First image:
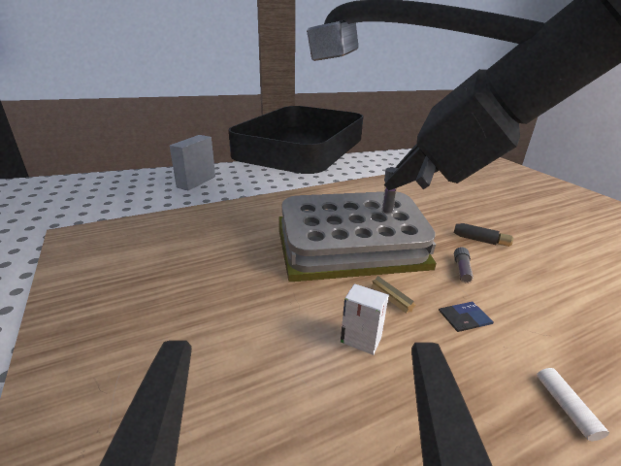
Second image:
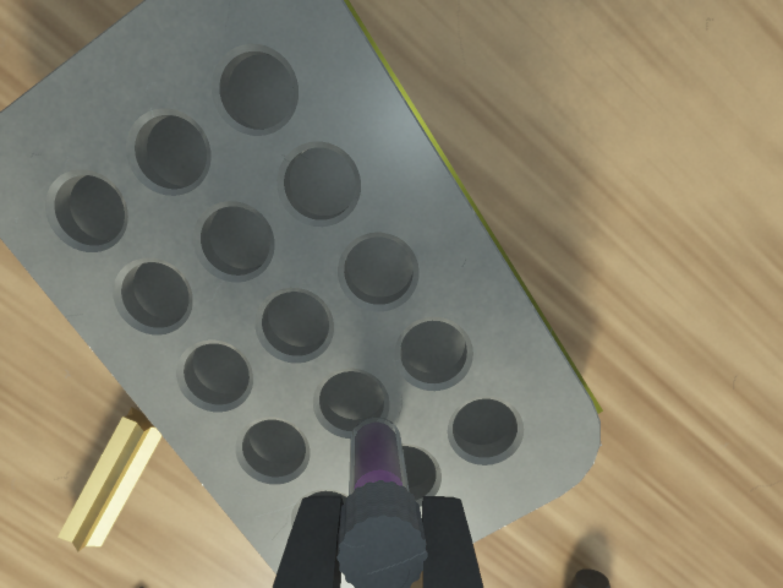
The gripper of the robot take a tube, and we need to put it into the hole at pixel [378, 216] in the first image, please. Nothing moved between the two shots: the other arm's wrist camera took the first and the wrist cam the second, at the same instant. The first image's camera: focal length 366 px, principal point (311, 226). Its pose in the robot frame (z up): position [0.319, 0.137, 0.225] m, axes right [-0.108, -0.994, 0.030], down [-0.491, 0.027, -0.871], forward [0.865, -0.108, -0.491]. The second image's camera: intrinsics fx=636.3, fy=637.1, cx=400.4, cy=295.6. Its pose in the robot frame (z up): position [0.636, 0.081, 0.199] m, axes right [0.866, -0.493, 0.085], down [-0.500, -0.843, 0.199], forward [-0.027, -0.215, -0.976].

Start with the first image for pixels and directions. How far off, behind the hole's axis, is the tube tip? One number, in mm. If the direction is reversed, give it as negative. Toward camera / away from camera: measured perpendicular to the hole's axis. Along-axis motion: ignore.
5
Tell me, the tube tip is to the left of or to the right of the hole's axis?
Right
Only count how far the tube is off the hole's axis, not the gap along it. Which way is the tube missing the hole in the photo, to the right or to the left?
It's missing it to the right.
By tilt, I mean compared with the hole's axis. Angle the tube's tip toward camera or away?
away
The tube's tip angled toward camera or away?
toward
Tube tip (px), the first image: (387, 211)
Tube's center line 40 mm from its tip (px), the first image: (393, 171)
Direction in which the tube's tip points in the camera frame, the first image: [-0.02, 0.86, 0.51]
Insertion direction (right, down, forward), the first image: [-0.05, 0.80, 0.59]
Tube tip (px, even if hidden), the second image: (375, 439)
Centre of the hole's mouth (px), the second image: (351, 404)
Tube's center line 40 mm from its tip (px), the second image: (382, 550)
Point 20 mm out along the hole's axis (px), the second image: (341, 450)
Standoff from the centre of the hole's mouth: 4 mm
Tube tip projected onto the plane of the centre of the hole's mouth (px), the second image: (376, 429)
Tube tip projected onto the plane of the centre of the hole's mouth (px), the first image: (386, 215)
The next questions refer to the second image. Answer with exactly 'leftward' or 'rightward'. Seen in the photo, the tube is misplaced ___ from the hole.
rightward
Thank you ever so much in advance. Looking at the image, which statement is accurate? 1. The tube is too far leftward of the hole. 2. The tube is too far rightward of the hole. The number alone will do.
2
